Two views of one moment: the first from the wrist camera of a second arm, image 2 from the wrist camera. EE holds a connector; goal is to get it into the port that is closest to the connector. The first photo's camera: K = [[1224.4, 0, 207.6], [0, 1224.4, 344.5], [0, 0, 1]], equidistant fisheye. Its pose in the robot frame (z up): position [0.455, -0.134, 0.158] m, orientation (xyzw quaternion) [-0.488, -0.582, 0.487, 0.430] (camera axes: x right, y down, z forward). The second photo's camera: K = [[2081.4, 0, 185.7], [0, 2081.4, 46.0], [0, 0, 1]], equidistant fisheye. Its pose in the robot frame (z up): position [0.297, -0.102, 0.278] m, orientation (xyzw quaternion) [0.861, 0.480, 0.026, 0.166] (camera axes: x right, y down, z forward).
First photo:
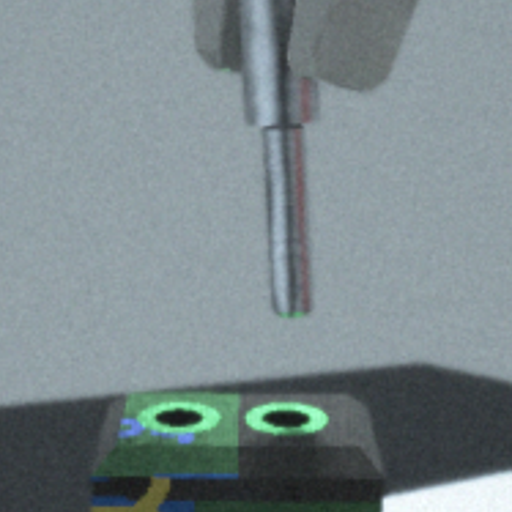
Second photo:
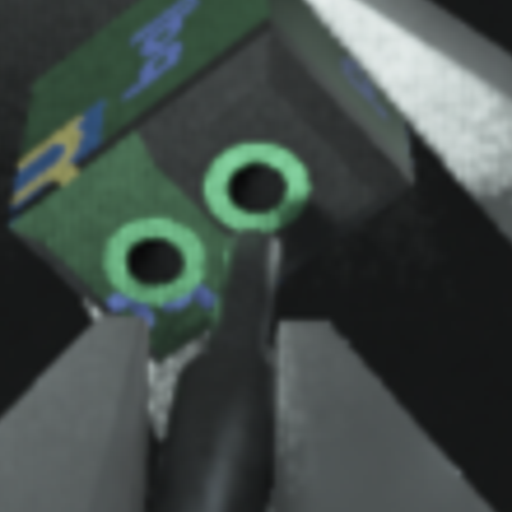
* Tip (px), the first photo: x=293, y=314
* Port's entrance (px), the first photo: x=286, y=418
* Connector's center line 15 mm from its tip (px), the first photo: x=284, y=154
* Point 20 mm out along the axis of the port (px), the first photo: x=290, y=213
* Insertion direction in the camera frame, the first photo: [0.00, 0.95, 0.32]
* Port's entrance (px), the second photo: x=256, y=188
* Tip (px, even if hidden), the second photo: x=254, y=247
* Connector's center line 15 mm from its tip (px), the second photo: x=233, y=366
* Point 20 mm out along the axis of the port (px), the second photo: x=259, y=338
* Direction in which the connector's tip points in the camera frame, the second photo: [0.12, -0.43, 0.89]
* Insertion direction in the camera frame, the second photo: [0.02, -0.45, 0.89]
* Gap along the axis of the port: 10.2 mm
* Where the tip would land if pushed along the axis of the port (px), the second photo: x=253, y=176
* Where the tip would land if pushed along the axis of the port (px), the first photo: x=290, y=415
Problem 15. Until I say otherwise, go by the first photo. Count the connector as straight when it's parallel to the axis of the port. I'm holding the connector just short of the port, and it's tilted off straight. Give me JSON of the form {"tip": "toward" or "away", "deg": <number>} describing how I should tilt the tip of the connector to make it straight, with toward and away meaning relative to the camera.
{"tip": "away", "deg": 4.1}
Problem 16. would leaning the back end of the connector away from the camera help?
no
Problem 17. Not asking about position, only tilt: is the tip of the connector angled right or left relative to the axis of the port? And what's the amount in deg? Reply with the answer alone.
3.9 degrees right
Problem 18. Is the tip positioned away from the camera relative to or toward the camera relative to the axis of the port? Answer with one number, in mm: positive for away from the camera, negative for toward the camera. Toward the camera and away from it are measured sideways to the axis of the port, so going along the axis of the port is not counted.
1.0
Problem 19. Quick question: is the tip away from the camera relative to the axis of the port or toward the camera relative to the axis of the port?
Away
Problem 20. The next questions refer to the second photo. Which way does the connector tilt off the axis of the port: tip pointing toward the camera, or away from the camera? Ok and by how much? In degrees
1.0 degrees away
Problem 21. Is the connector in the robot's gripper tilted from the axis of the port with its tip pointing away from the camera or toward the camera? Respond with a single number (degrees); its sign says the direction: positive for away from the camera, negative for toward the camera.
1.0
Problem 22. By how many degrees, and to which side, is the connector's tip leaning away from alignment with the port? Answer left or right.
5.6 degrees, right
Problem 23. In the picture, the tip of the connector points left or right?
right
